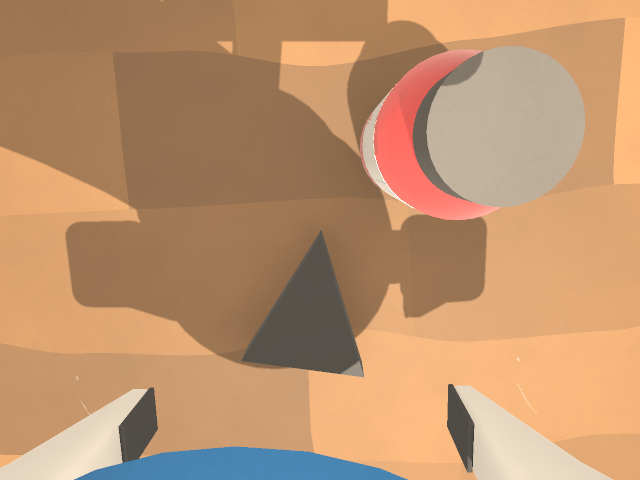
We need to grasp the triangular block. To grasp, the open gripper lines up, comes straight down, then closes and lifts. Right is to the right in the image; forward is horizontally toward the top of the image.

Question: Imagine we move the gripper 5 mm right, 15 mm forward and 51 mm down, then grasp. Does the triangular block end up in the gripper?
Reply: Yes.
